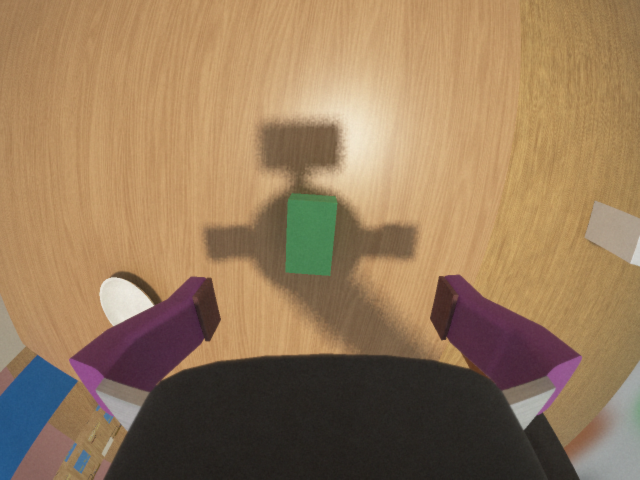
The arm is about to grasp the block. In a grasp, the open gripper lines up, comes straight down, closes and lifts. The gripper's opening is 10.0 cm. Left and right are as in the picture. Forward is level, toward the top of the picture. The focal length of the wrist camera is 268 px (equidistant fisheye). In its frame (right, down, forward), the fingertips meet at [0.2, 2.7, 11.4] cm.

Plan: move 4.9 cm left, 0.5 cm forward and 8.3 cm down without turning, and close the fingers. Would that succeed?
No

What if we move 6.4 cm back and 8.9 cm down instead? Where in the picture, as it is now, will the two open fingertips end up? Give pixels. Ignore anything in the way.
[265, 305] and [382, 304]

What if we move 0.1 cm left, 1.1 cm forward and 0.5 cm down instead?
[215, 274] and [433, 272]
